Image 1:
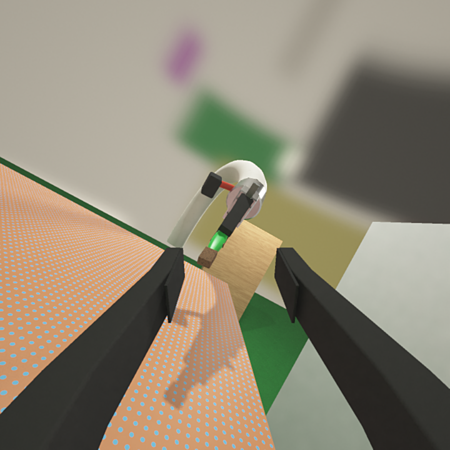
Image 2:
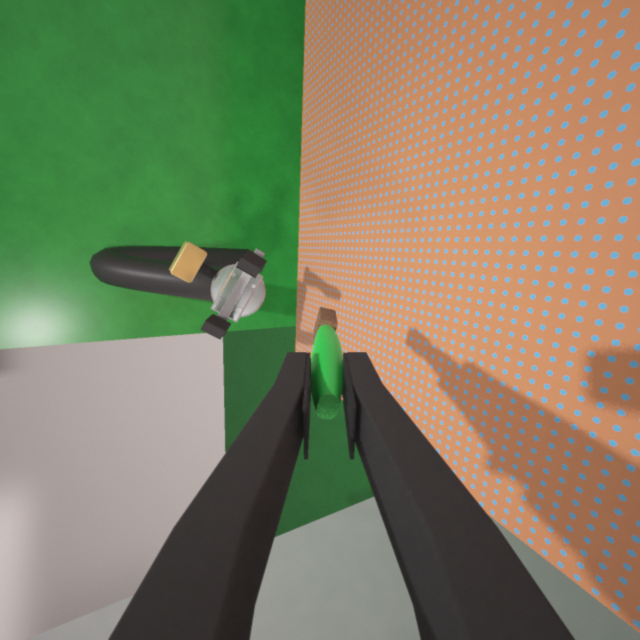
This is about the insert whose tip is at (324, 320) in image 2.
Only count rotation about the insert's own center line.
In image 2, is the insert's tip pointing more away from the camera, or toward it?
away

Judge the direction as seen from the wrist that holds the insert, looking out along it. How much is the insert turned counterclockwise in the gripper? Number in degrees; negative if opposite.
-14

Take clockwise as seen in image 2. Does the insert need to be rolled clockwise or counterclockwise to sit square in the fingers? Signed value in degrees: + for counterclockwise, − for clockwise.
14

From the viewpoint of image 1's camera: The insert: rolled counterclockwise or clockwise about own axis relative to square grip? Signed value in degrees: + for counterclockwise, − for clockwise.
14

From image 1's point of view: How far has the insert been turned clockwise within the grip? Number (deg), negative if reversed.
-14
